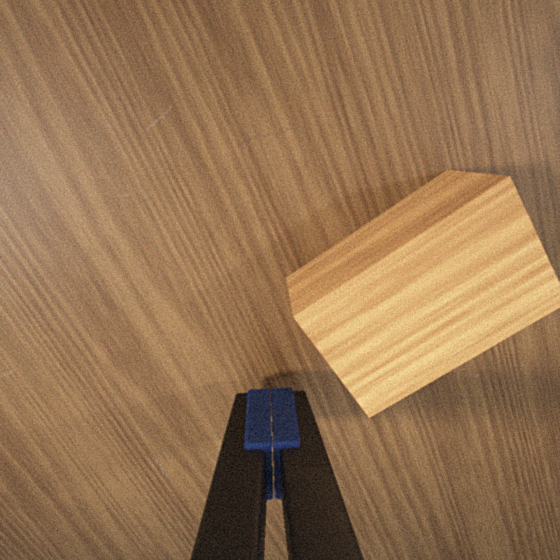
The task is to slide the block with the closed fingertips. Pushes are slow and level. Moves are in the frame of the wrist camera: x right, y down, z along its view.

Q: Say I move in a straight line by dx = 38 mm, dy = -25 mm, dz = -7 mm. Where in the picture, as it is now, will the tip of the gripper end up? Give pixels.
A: (395, 338)

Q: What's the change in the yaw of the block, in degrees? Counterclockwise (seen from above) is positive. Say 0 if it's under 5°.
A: 31
